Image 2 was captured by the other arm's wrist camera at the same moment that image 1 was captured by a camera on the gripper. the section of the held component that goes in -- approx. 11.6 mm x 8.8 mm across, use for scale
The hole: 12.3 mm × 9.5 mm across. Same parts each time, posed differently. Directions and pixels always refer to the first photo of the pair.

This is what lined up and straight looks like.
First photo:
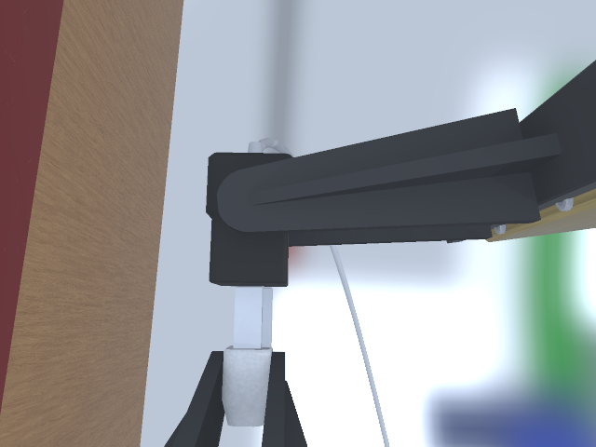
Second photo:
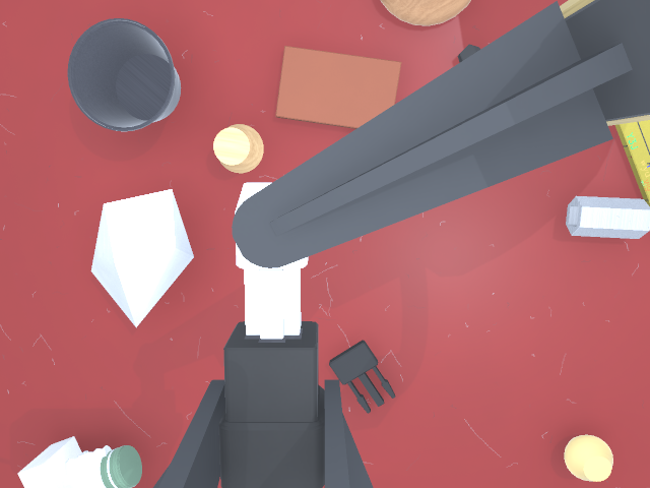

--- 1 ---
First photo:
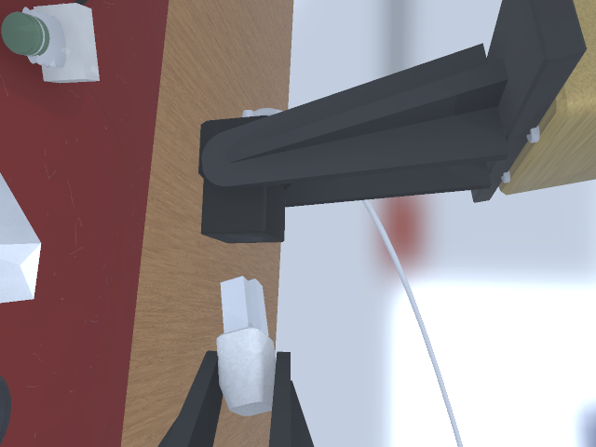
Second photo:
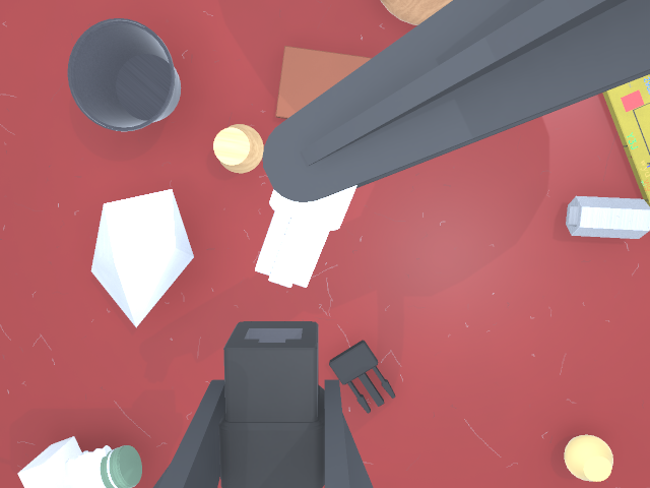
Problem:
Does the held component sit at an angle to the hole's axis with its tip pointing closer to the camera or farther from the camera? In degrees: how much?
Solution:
farther, 25°

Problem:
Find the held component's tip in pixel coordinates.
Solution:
[240, 286]

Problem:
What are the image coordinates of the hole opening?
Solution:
[244, 238]

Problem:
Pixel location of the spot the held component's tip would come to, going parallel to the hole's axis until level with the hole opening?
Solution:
[242, 237]

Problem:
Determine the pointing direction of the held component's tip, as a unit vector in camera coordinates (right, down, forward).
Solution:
[-0.15, -0.82, 0.55]

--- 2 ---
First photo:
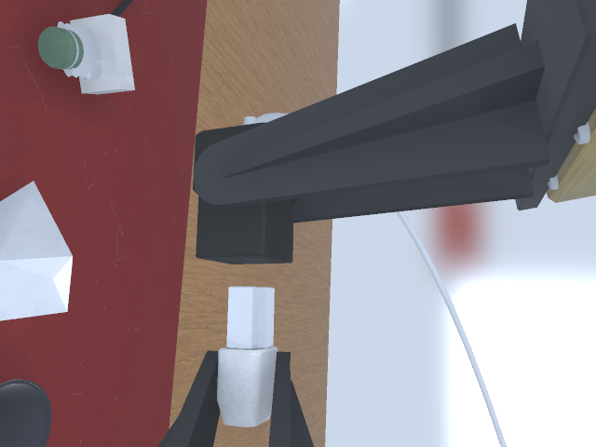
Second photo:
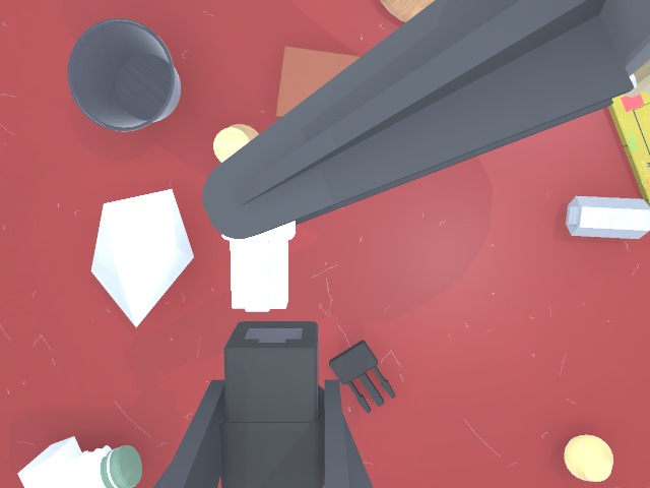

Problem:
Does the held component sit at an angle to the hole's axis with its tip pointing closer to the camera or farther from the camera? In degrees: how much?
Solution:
0°

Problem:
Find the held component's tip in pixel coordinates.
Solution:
[251, 287]

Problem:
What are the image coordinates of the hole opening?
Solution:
[246, 260]

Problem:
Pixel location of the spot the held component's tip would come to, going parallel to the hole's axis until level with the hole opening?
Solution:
[251, 261]

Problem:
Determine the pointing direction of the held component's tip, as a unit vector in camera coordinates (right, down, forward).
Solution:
[0.01, -0.99, 0.17]
